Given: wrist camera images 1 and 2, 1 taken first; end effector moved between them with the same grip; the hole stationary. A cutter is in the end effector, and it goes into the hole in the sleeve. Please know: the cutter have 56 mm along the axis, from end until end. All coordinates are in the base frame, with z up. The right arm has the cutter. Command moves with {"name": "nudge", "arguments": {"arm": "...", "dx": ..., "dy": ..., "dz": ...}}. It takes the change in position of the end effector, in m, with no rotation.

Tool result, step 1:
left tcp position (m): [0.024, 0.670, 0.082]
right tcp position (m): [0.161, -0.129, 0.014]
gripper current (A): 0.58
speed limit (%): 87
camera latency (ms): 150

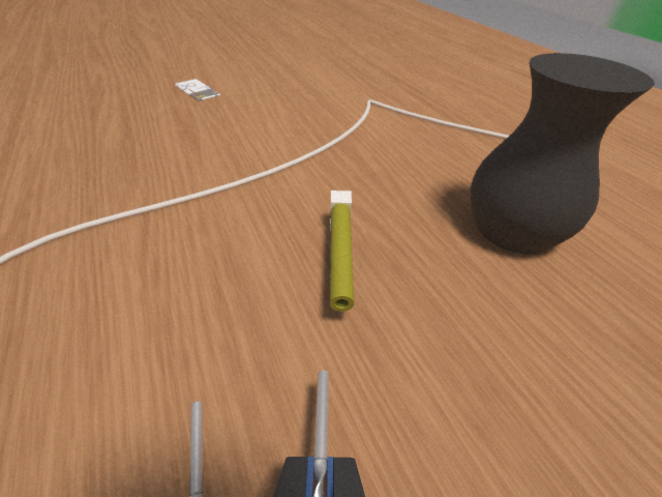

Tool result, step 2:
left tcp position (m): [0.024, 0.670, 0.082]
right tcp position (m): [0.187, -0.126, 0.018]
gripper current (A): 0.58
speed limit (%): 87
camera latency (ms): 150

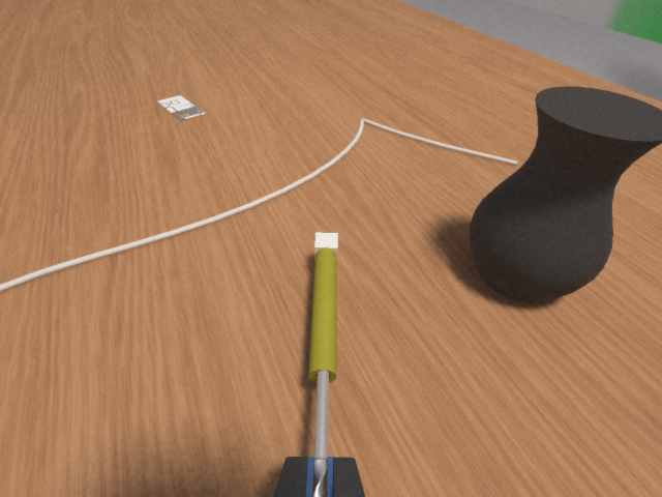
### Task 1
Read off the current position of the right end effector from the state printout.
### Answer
[0.187, -0.126, 0.018]
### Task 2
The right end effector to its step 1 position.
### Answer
{"name": "nudge", "arguments": {"arm": "right", "dx": -0.026, "dy": -0.003, "dz": -0.004}}
